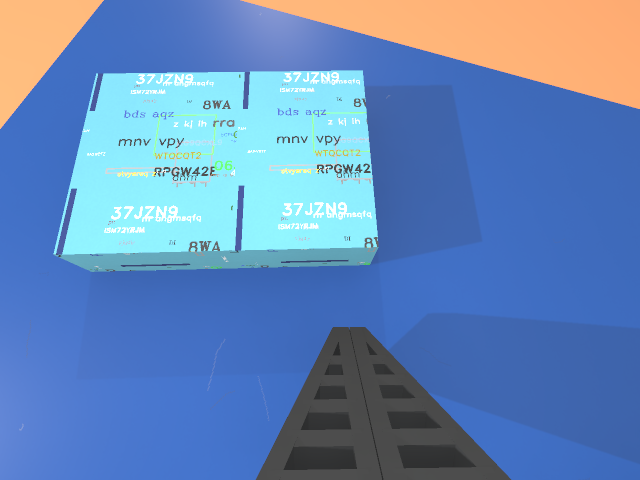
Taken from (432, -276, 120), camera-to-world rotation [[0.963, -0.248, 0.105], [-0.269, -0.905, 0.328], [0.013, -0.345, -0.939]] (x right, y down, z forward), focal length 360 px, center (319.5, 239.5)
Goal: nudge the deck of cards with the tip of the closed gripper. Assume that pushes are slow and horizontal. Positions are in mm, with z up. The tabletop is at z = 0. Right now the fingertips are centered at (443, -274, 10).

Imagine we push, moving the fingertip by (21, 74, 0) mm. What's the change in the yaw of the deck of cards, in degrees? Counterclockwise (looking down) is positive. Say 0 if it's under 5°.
42
